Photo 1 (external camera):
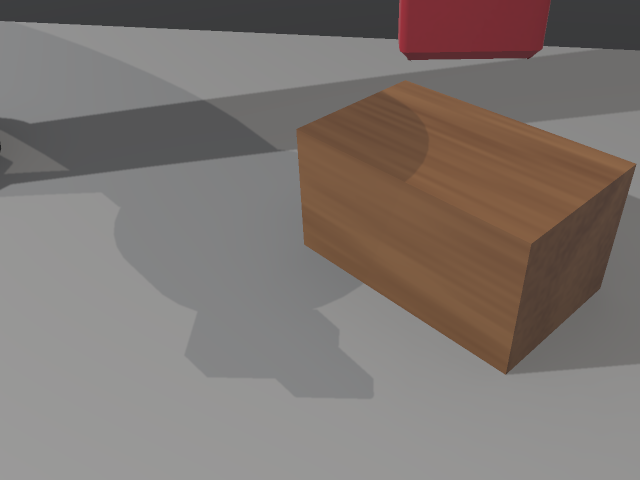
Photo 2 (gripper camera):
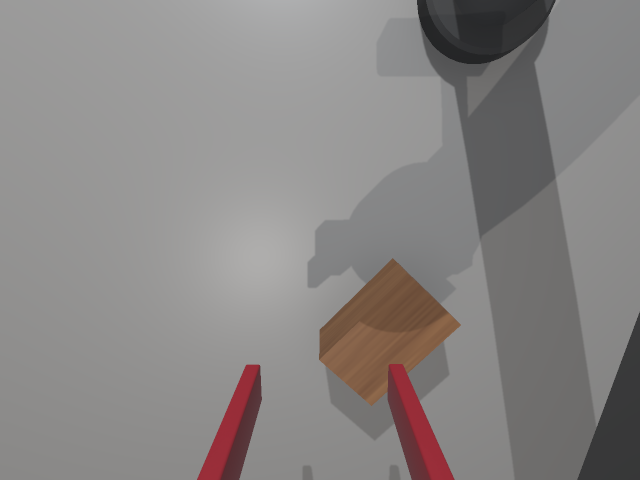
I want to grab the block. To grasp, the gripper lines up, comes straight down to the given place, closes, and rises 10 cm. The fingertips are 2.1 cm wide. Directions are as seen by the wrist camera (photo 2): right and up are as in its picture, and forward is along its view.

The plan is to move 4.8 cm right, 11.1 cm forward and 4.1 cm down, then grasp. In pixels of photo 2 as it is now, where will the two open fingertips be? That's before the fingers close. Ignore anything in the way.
(340, 370) and (414, 370)

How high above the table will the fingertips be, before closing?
0.6 cm

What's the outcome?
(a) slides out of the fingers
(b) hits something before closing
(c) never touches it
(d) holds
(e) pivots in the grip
a
